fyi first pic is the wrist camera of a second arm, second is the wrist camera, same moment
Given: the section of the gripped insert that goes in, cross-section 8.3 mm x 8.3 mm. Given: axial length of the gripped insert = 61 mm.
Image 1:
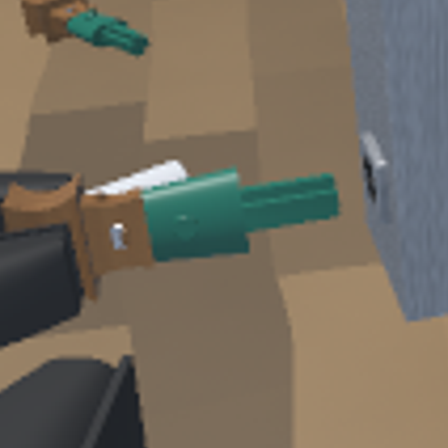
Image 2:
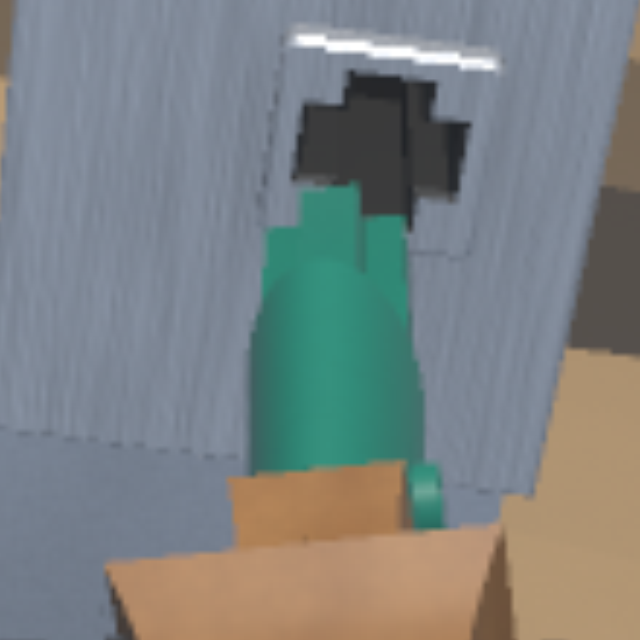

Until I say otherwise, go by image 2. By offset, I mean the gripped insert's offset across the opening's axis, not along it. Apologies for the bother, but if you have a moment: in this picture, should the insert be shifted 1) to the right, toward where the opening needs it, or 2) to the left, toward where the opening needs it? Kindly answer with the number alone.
1

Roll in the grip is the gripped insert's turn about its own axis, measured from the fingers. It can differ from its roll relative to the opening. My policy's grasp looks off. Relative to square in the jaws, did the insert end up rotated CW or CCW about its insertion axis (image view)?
CCW

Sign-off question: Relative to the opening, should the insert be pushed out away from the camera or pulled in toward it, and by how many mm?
In toward the camera, 3.0 mm

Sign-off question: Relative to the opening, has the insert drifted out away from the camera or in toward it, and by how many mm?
Out away from the camera, 3.0 mm

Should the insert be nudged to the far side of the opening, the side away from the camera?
No

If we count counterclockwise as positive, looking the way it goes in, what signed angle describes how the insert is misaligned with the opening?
15°

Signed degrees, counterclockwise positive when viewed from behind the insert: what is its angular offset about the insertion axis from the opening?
+15

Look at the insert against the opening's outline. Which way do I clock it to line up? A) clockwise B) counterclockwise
A
